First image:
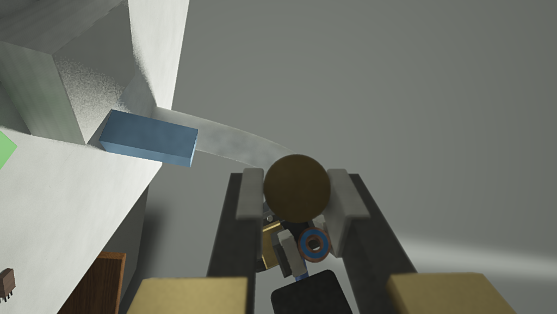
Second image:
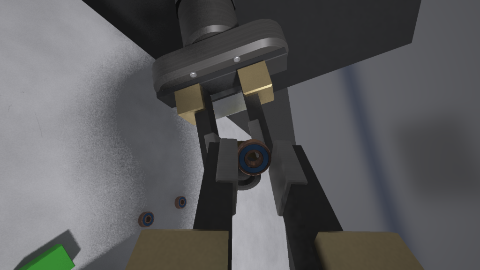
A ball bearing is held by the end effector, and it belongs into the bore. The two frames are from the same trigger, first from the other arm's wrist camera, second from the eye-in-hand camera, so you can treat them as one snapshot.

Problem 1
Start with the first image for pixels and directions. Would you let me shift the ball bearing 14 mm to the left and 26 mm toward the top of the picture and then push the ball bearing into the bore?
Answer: Not yet. Tilt the ball bearing's tail end 7° to the left and 21° toward the top of the picture, pivoting on its leading end. Then make that move, and guide it straight in.
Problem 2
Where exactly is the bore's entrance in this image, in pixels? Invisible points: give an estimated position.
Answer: (290, 190)
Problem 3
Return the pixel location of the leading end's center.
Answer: (314, 243)
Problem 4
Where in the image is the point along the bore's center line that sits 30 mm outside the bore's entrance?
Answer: (284, 191)
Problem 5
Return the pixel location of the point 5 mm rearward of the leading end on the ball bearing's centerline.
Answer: (313, 245)
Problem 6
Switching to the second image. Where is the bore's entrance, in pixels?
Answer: (242, 177)
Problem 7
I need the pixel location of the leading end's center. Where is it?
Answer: (252, 155)
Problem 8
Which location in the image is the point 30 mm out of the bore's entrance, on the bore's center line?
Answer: (243, 220)
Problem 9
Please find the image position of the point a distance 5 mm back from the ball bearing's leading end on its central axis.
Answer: (253, 158)
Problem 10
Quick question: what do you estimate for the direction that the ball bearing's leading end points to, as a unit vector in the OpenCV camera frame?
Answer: [-0.03, -0.17, 0.98]
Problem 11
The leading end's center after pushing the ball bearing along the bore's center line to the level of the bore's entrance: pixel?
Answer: (250, 139)
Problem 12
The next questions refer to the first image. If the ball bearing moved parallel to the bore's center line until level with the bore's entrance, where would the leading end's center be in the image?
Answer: (321, 249)
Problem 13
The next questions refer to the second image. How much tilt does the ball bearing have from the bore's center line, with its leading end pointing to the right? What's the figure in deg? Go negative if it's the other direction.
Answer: -2
